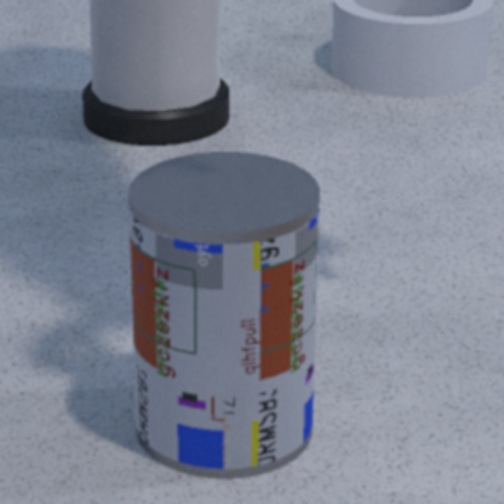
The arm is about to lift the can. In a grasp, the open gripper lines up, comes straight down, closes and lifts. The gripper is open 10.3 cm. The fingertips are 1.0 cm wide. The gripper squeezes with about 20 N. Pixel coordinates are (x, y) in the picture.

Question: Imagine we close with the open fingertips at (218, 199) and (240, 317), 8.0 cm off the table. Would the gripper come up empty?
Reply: No
